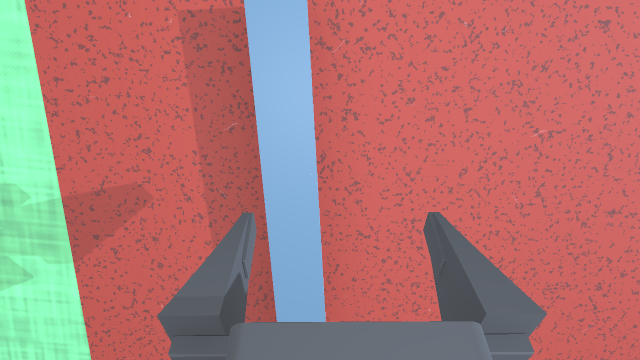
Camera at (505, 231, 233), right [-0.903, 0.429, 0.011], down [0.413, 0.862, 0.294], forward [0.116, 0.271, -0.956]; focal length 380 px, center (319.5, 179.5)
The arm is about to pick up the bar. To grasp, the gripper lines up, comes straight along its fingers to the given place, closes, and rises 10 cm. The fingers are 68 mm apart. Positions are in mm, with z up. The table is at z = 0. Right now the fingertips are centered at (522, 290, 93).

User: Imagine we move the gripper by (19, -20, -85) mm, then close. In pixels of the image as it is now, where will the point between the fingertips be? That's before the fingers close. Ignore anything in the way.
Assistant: (289, 150)

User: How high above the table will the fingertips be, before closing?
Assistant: 8 mm

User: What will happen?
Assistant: It's held firmly, and lifts cleanly.
